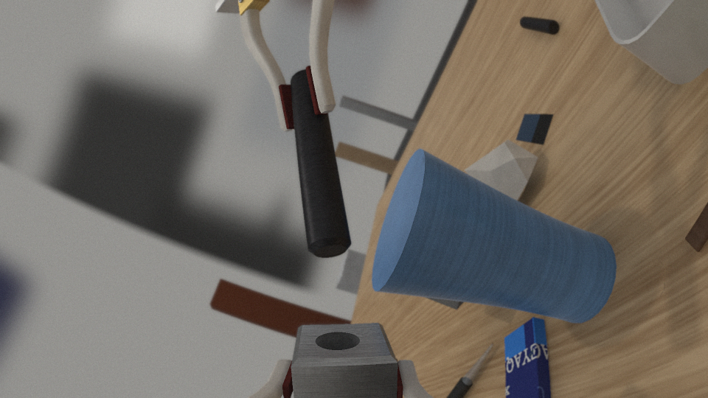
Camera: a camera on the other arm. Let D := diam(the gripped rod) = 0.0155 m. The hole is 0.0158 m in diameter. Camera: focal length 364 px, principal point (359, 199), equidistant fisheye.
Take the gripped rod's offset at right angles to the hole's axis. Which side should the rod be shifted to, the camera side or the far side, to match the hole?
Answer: The camera side, 4.8 mm.

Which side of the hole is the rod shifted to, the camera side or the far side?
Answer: The far side, 4.8 mm.

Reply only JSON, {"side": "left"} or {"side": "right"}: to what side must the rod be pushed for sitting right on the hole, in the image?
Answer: {"side": "right"}

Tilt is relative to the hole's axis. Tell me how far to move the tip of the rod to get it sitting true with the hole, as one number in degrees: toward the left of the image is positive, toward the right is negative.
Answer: 7°

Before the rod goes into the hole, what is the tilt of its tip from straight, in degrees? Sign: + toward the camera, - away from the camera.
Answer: +32°

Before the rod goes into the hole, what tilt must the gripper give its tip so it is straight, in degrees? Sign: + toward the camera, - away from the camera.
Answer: -32°

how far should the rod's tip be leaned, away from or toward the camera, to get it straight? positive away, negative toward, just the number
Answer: +32°
